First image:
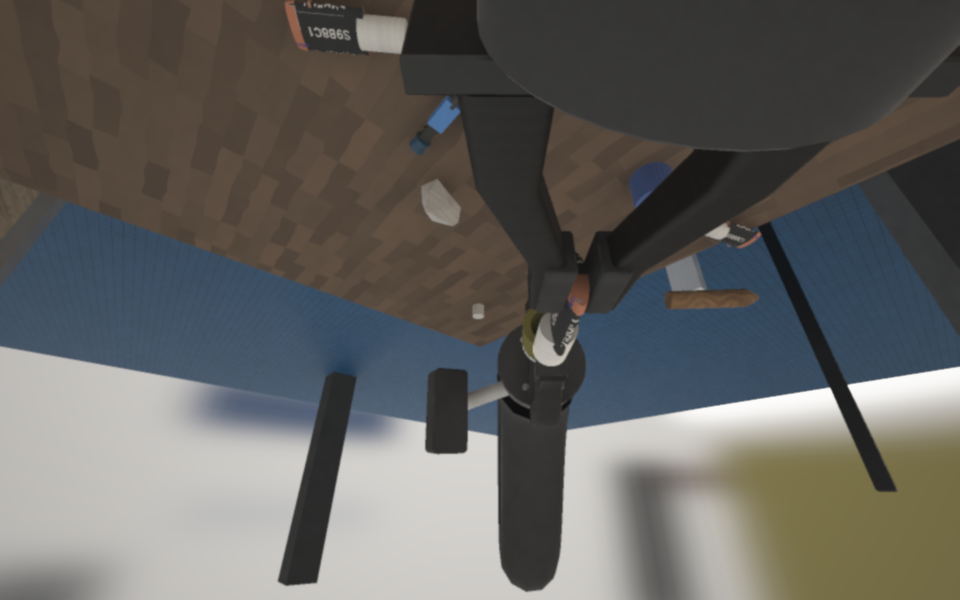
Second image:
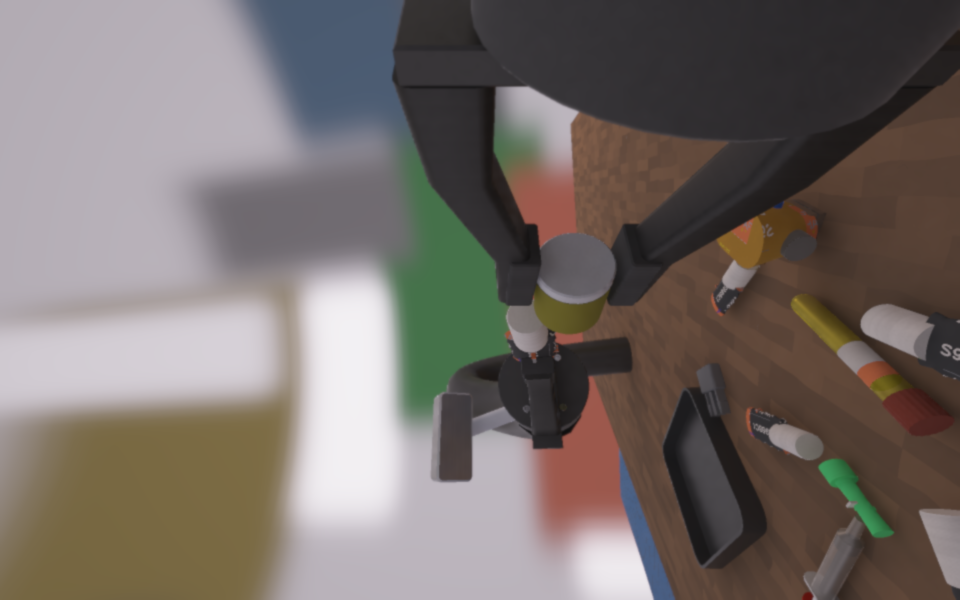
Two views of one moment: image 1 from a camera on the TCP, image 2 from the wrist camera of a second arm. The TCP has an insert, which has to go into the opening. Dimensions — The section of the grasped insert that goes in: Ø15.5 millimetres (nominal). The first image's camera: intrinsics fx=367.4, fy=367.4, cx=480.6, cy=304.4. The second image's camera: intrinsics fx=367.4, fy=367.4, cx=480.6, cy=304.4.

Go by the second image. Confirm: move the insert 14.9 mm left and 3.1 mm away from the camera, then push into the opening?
Not yet. That move goes the wrong way. Tilt the insert's tail end 4 degrees left and 6 degrees towards the camera, pivoting on its tip. Move the insert 14.9 mm right and 3.1 mm away from the camera. Then slide it straight in.
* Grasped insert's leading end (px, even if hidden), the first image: (549, 350)
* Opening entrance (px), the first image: (547, 325)
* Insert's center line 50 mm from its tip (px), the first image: (572, 292)
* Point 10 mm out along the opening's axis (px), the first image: (549, 316)
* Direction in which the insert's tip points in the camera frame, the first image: [0.00, 0.51, 0.86]
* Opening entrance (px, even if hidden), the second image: (567, 304)
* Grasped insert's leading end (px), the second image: (526, 315)
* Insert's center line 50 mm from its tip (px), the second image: (534, 352)
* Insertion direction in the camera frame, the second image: [-0.11, -0.49, -0.87]
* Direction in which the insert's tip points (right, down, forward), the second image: [-0.19, -0.40, -0.90]
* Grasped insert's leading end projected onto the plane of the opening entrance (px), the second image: (526, 308)
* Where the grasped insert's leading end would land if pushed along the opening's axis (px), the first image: (548, 354)
